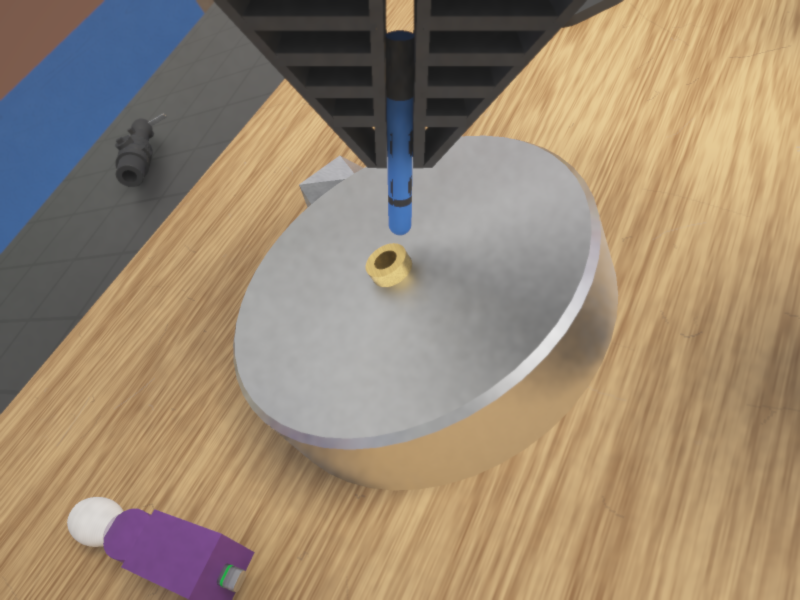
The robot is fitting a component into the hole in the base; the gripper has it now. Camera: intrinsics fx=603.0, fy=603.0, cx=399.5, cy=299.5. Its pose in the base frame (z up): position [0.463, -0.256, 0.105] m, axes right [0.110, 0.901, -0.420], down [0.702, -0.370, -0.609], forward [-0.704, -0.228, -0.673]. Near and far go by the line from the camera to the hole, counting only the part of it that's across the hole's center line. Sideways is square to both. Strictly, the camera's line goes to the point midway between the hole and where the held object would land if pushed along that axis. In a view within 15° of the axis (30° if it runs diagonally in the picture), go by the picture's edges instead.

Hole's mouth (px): (385, 259)
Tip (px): (400, 233)
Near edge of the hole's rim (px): (389, 266)
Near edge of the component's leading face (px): (401, 236)
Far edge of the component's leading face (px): (398, 230)
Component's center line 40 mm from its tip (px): (400, 51)
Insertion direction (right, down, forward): [0.42, 0.61, 0.67]
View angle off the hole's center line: 51.7 deg
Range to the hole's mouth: 13.2 cm
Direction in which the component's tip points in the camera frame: [0.00, 0.73, 0.68]
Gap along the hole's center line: 0.4 mm
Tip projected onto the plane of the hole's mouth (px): (400, 234)
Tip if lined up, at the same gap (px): (384, 258)
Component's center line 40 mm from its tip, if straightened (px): (305, 79)
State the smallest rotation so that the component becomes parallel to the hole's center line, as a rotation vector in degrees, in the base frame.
[25, 2, 0]
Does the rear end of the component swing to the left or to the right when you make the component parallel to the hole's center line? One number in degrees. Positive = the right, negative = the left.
-24.8
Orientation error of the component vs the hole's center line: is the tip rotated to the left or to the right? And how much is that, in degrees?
Left, 24.8 deg
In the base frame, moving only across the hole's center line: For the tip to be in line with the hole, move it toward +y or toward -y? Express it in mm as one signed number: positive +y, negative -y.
-4.5
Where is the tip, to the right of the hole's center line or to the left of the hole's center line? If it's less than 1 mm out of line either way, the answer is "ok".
Right
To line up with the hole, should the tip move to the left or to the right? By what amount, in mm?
Left, 5.9 mm
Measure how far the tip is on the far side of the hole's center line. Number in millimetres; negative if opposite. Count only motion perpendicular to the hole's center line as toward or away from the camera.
+4.8
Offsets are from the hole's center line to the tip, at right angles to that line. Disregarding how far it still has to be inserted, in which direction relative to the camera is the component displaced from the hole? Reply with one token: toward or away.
away
